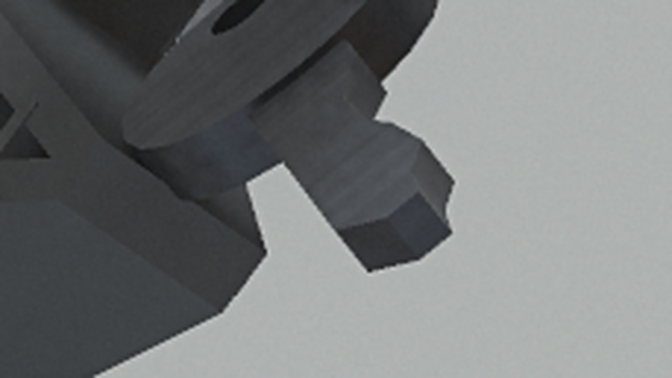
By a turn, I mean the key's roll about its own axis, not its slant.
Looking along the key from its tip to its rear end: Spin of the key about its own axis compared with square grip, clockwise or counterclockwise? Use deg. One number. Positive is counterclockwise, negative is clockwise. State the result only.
-15
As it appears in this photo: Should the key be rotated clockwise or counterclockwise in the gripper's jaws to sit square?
counterclockwise
